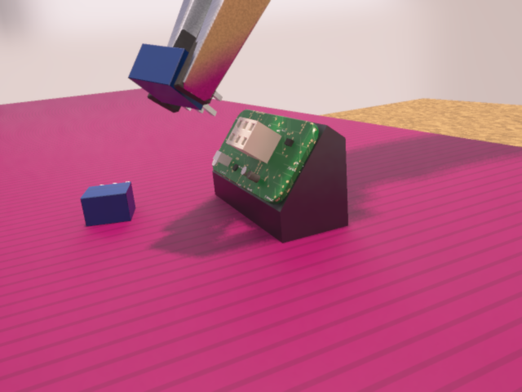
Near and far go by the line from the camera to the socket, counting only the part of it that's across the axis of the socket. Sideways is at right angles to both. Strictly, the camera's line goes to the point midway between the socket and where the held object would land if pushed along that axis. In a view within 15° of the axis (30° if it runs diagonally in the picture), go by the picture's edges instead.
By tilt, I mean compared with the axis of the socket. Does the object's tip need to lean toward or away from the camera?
It needs to lean toward the camera.
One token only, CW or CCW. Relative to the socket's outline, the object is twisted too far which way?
CCW
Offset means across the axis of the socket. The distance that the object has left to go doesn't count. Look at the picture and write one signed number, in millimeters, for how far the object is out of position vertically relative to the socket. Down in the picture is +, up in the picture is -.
-3 mm
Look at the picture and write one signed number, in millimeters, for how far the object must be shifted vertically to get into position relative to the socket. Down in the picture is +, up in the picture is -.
+3 mm
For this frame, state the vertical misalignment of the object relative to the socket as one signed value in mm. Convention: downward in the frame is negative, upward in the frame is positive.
+3 mm
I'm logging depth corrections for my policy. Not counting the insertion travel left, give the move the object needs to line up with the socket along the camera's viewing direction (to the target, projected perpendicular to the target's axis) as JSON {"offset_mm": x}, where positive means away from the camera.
{"offset_mm": -6}
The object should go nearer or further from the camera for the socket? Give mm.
Nearer, 6 mm.
